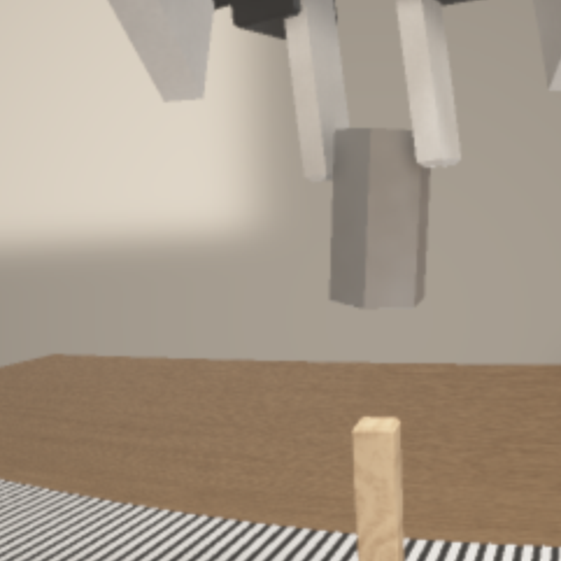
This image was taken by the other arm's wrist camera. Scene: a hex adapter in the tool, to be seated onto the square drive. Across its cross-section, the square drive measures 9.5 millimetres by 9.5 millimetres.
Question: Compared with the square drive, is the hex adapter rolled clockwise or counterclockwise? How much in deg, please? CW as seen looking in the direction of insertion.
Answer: 4 degrees clockwise
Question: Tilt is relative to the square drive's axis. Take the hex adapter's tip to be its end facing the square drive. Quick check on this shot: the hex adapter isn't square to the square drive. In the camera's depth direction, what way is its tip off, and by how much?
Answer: Away from the camera, 6°
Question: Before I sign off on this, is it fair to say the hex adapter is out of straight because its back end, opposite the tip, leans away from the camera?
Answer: No
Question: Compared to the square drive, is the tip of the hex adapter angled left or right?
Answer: Left.
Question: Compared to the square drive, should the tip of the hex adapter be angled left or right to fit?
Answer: Right.
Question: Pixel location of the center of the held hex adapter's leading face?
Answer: (377, 300)
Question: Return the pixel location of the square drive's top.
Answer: (376, 421)
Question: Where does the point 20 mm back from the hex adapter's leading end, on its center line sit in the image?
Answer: (381, 209)
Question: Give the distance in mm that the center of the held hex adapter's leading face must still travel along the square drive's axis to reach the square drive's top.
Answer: 26.9 mm
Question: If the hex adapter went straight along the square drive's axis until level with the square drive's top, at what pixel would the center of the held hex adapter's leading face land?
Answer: (381, 418)
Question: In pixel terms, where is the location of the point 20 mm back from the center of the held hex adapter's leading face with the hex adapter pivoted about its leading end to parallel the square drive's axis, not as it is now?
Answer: (374, 209)
